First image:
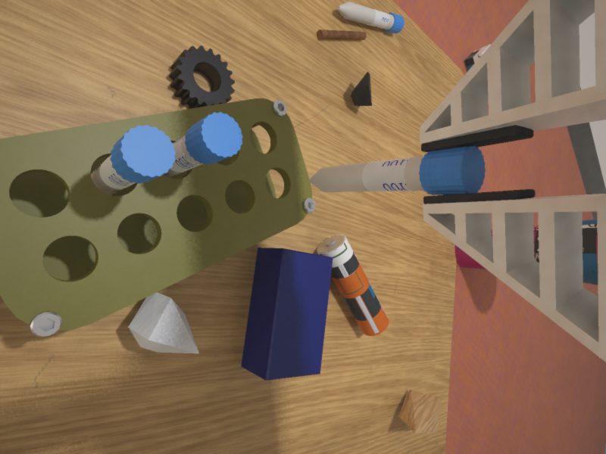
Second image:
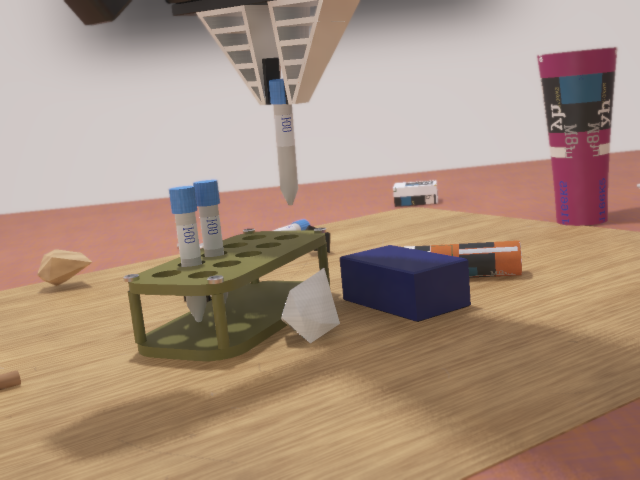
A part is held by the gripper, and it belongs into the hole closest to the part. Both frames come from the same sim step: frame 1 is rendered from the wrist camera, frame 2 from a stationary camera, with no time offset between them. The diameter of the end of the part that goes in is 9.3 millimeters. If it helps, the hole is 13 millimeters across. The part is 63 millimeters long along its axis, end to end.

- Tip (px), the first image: (311, 180)
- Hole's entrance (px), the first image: (278, 183)
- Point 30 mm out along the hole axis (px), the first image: (328, 171)
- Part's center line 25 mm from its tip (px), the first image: (358, 177)
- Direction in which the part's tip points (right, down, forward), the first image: [-0.59, -0.07, 0.80]
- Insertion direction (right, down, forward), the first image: [-0.64, 0.03, 0.77]
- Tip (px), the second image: (290, 204)
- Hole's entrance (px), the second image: (286, 237)
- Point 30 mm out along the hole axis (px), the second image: (280, 179)
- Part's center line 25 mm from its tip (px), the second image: (286, 156)
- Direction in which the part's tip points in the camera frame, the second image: [0.06, 0.95, 0.31]
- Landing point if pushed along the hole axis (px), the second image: (293, 235)
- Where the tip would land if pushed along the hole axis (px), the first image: (286, 185)

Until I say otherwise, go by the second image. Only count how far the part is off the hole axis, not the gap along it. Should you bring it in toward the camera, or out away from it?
In toward the camera

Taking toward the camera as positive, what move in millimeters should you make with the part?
2.2 mm

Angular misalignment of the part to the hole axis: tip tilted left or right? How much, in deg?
1 degree left

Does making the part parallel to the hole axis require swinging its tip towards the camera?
Yes

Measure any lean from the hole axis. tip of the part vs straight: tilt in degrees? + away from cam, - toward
+6°

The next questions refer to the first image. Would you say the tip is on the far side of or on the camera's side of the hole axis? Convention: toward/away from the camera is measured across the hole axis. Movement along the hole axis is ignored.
Far side

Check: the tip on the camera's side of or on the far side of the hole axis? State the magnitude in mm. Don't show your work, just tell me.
4.1 mm to the far side

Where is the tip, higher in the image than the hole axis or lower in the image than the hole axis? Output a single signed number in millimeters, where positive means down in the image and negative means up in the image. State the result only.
1.9

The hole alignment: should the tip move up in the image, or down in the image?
Up
